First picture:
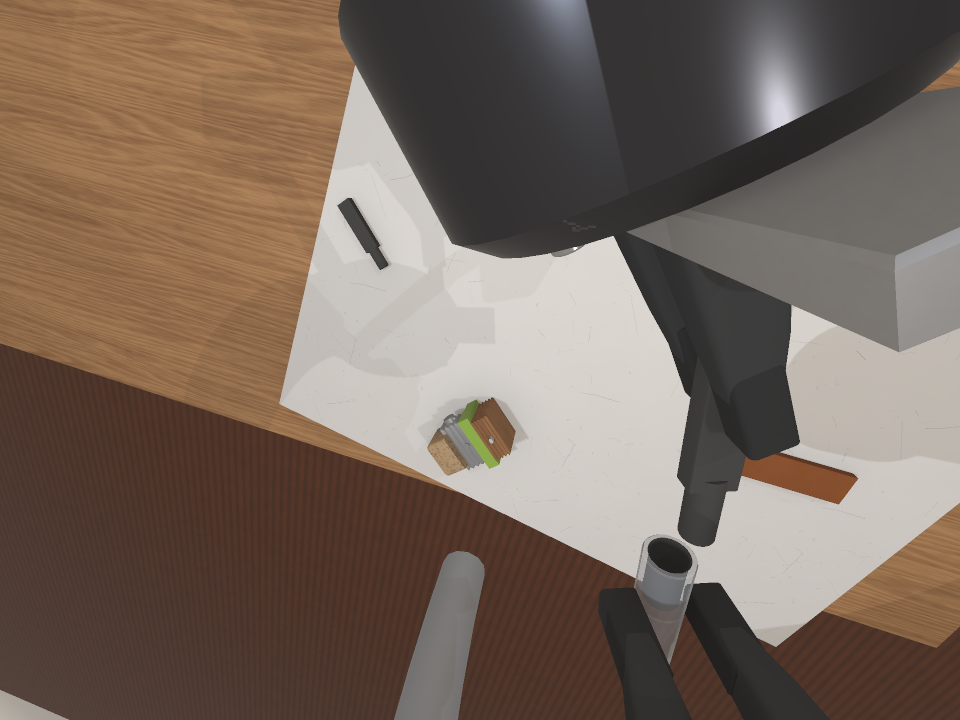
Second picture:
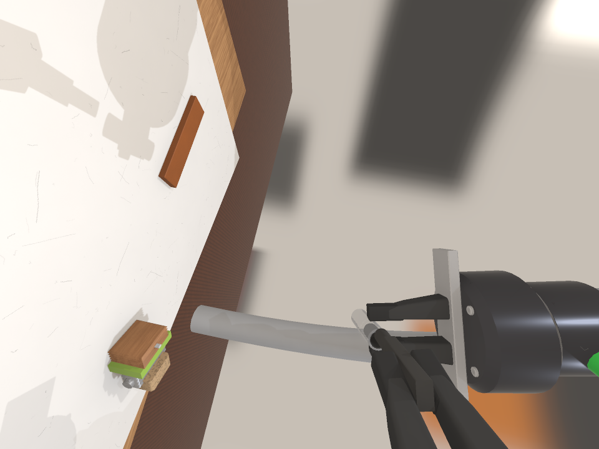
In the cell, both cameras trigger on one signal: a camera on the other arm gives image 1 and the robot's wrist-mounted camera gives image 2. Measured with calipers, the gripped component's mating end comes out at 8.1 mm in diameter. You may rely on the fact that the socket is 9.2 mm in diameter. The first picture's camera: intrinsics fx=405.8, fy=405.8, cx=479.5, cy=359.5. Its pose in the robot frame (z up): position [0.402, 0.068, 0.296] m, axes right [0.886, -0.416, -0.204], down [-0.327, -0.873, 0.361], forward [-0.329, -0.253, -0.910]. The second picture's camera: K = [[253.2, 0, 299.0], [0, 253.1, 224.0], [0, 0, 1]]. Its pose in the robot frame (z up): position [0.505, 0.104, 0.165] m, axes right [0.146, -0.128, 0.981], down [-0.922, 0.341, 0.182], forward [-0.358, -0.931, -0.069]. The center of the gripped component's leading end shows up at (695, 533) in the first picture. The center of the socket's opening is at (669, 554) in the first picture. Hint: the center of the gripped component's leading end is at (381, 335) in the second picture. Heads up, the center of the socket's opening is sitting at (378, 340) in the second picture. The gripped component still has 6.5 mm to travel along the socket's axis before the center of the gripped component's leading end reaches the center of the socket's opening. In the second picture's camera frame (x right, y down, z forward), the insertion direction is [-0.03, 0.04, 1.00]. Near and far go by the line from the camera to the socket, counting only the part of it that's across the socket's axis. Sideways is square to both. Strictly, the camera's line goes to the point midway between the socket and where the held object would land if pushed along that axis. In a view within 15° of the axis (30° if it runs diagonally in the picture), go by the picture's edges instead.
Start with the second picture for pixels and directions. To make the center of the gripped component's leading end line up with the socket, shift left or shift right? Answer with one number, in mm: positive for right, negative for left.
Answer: +0.6
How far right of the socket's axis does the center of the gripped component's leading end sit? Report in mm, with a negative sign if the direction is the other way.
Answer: -0.6
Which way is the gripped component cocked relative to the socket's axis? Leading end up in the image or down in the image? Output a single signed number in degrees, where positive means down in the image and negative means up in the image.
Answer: 0
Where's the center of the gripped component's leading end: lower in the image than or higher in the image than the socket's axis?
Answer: Higher
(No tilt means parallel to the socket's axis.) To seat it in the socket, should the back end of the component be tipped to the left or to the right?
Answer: right
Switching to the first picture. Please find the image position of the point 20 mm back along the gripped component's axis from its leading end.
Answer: (710, 465)
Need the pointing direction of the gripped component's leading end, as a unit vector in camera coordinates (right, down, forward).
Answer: [0.05, 0.92, 0.39]
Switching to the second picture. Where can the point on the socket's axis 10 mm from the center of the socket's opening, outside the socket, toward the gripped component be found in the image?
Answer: (384, 347)
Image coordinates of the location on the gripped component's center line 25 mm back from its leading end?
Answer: (396, 356)
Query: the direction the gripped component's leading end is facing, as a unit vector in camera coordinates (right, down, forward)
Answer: [0.03, 0.04, 1.00]
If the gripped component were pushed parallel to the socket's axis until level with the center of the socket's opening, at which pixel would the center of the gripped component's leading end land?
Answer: (377, 330)
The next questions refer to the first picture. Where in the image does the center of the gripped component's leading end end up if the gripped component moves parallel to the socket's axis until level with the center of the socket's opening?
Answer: (690, 552)
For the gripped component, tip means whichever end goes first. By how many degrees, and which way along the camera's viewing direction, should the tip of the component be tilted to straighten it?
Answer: 3° away from the camera
